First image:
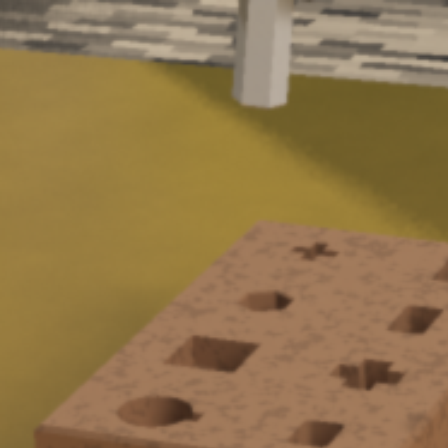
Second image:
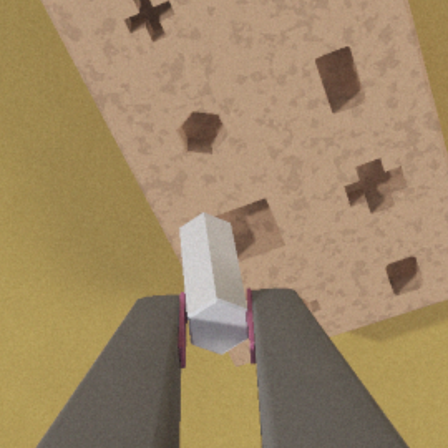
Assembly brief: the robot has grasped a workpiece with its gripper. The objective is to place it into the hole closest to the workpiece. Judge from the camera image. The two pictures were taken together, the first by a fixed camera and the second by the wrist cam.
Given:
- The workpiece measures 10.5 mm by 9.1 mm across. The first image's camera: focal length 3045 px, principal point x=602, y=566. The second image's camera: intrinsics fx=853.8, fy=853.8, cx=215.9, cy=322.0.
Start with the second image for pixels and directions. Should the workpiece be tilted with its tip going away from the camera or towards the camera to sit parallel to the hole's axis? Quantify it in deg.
6° towards
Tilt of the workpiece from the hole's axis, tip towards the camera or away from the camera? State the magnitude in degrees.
6° away
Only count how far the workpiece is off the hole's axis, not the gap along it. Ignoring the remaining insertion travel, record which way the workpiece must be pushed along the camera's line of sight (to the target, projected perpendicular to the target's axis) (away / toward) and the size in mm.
Away, 0.6 mm
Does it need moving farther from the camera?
Yes.
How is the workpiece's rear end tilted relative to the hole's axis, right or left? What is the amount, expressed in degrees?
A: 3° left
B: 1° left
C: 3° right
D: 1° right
C
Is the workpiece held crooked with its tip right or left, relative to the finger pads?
left
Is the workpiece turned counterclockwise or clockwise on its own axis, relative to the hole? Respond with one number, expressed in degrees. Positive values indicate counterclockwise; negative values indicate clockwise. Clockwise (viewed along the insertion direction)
-18
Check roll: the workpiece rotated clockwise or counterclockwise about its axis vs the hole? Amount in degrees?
18° clockwise
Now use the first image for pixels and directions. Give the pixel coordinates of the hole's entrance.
x=265, y=300
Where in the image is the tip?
x=259, y=101
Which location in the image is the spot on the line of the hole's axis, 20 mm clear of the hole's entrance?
x=261, y=206
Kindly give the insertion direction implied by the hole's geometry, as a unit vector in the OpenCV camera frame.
[-0.02, 0.88, 0.47]
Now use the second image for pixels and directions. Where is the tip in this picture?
x=206, y=237
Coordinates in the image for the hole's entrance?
x=202, y=134
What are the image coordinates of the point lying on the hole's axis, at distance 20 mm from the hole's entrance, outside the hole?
x=204, y=180
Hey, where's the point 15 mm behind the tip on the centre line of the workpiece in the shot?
x=212, y=279
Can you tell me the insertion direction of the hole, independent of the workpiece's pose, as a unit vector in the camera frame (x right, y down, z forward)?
[-0.03, -0.63, 0.77]
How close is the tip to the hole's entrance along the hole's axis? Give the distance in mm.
41.4 mm
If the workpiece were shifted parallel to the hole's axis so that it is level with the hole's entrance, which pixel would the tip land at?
x=201, y=131
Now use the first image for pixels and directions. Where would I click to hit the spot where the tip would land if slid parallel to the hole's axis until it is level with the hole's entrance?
x=266, y=299
